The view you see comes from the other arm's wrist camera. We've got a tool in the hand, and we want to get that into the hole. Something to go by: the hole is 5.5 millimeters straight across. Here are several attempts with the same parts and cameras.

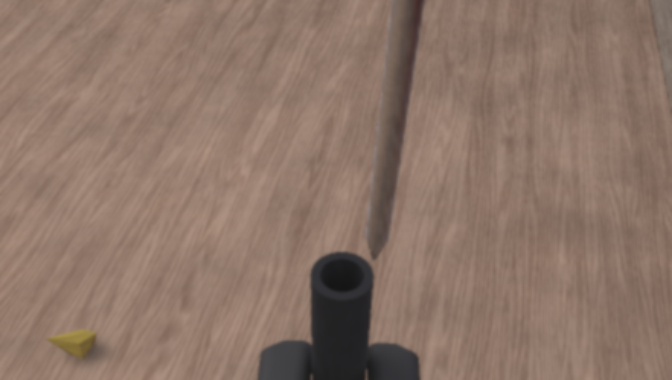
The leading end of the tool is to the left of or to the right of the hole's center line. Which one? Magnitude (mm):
3.7 mm right

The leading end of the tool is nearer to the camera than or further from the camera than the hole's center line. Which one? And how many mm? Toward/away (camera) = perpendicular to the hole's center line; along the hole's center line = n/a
4.7 mm nearer

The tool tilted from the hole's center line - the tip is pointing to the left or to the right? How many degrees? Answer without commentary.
2.1° left

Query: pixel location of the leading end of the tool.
(374, 259)

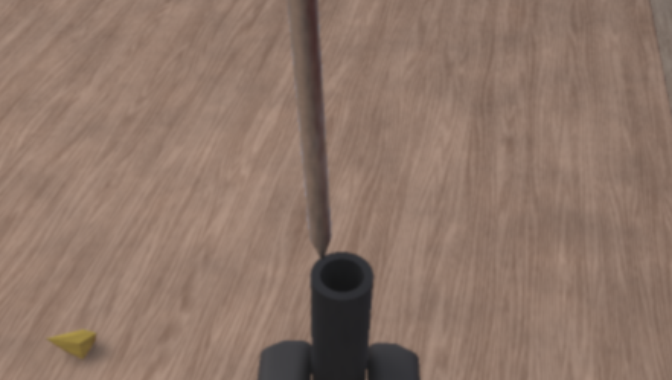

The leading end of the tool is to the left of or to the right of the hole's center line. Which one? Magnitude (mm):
2.5 mm left

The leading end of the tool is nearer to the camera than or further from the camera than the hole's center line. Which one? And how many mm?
0.9 mm nearer

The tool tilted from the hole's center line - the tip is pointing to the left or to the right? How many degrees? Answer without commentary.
2.8° right

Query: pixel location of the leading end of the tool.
(322, 258)
